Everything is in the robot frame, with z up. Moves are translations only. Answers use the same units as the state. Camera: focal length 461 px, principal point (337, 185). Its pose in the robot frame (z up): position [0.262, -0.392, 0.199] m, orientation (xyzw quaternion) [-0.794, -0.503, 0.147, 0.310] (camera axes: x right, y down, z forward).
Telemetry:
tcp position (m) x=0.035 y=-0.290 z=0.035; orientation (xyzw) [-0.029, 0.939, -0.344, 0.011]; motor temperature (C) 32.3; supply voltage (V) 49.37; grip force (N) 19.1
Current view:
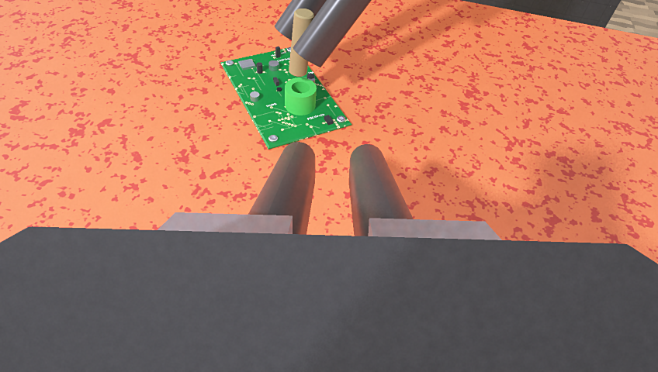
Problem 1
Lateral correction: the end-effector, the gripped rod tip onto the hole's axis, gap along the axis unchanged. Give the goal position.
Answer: x=0.039 y=-0.290 z=0.035
